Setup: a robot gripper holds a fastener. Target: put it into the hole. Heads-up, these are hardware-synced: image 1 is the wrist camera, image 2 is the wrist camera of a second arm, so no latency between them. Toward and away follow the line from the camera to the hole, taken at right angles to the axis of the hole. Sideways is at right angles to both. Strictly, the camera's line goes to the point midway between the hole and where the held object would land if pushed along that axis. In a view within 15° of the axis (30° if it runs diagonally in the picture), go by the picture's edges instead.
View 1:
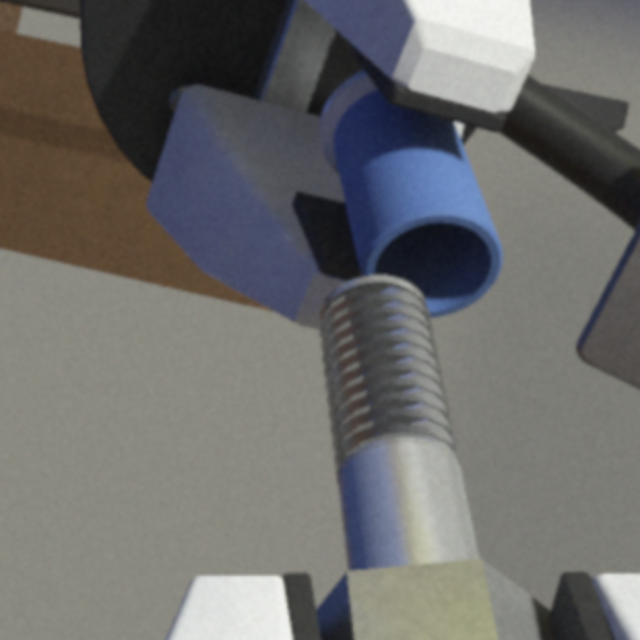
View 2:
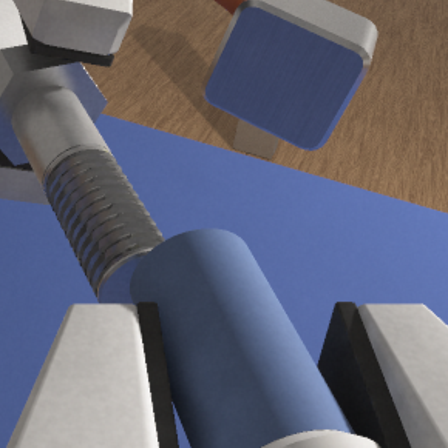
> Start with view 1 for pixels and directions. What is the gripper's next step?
Tilt the fastener's back end 3° right and 5° toward the camera, pivoting on its tip. Move the fastener 7.4 mm right. Then push it straight in.
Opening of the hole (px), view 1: [432, 268]
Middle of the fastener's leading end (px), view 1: [372, 310]
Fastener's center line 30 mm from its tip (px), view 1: [410, 549]
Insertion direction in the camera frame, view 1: [0.03, -0.62, 0.79]
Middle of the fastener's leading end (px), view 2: [140, 284]
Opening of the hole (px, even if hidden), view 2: [189, 272]
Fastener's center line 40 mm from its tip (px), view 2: [40, 105]
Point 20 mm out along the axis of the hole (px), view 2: [138, 167]
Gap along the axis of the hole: 4.4 mm
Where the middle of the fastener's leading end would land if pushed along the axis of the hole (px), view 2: [151, 311]
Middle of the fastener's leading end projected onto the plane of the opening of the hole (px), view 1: [366, 285]
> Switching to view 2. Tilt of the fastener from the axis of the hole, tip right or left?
Right
